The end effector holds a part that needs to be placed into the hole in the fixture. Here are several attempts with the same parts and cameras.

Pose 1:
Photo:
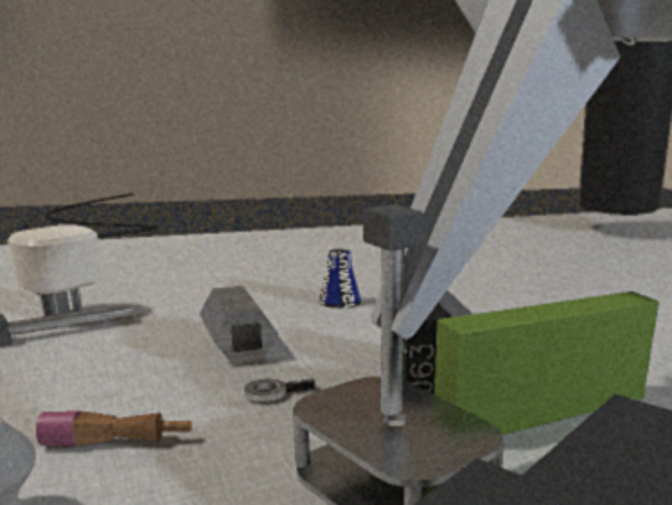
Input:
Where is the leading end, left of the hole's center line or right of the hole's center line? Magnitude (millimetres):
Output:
Left, 1.7 mm
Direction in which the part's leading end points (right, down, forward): [-0.06, 0.92, 0.38]

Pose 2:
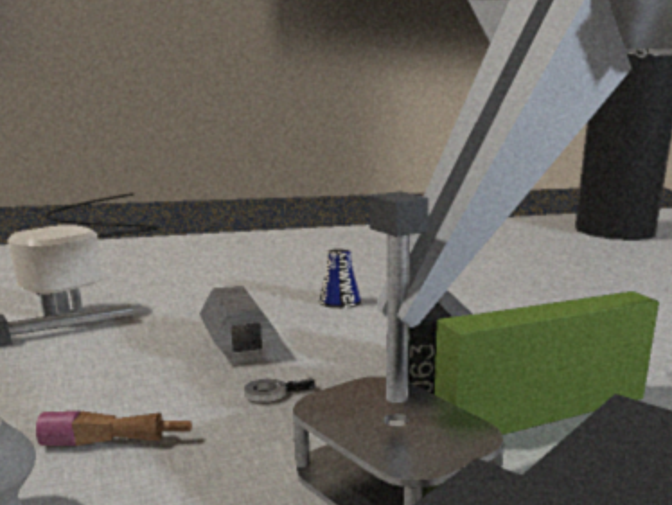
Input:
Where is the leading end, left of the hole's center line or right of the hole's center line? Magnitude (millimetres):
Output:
0.0 mm
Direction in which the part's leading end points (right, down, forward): [-0.05, 0.92, 0.38]

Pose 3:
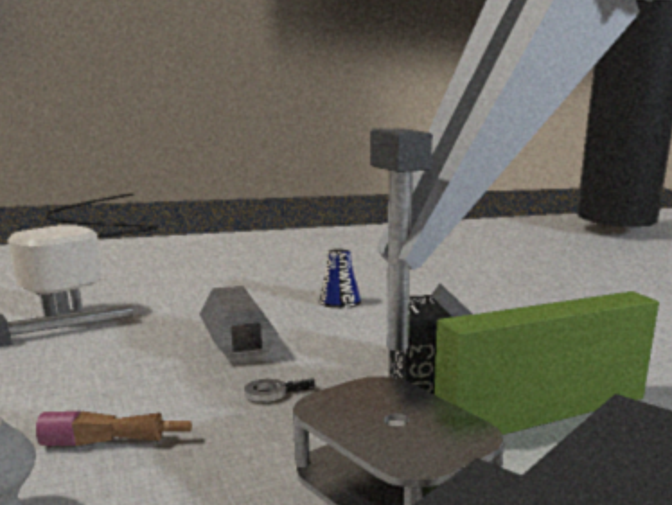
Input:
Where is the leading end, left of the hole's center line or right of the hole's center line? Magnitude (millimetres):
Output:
Left, 0.1 mm
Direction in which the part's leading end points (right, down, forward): [-0.06, 0.92, 0.38]

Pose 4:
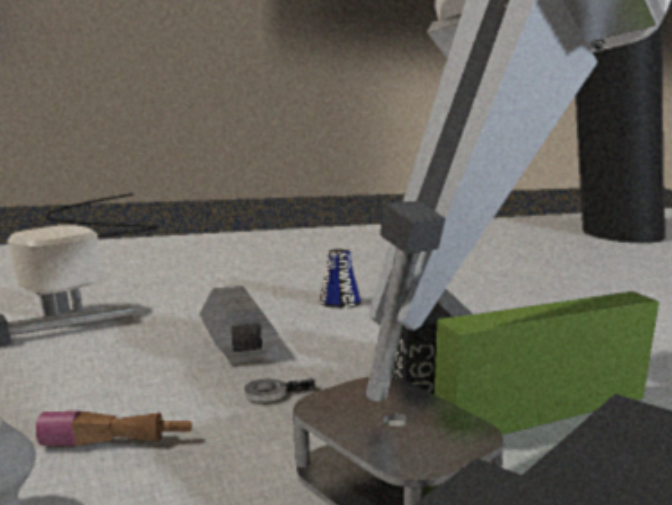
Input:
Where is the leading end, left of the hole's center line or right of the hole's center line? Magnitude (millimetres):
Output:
Left, 6.4 mm
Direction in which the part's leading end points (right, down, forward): [-0.25, 0.82, 0.51]
